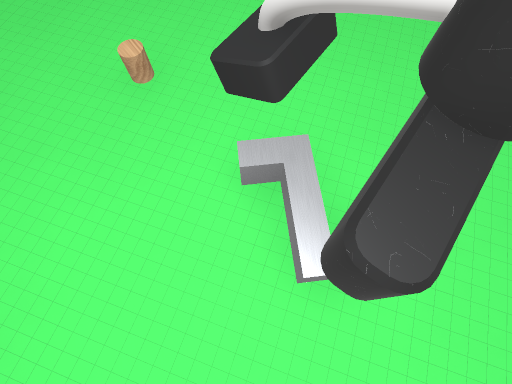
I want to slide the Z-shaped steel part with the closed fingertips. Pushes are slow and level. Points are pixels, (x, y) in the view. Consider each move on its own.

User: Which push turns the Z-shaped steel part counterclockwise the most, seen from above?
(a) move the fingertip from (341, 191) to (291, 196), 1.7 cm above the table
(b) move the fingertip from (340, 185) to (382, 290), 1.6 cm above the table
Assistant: (a)
